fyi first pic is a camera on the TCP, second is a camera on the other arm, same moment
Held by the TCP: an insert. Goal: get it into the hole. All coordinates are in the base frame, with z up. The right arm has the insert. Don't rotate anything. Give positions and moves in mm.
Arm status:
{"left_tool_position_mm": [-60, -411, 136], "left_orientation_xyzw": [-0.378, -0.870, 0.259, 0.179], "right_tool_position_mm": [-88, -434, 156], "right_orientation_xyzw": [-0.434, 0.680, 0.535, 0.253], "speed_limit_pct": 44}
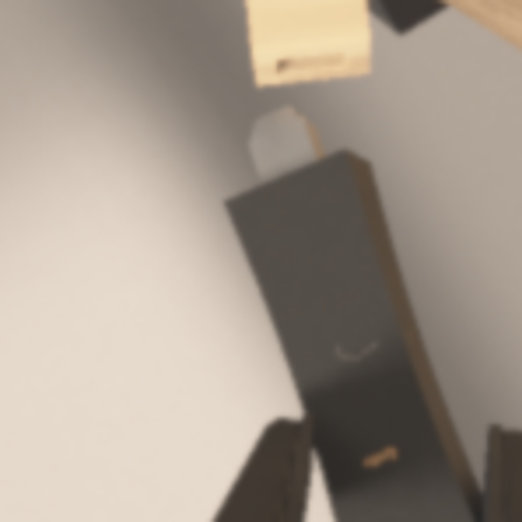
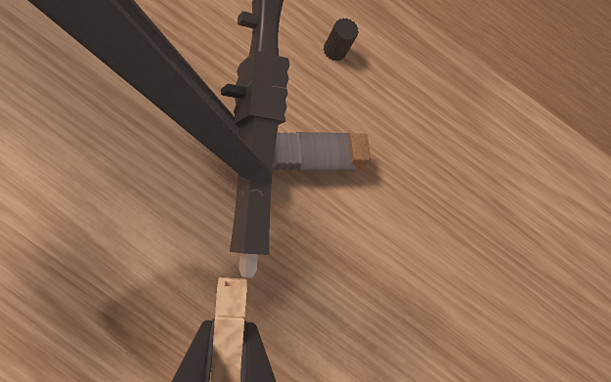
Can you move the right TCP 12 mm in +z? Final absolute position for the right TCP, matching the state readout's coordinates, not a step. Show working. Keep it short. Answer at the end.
Now at [-88, -434, 156]
Move by [0, 0, 12]
x: -88 + 0 = -88
y: -434 + 0 = -434
z: 156 + 12 = 168
Answer: [-88, -434, 168]
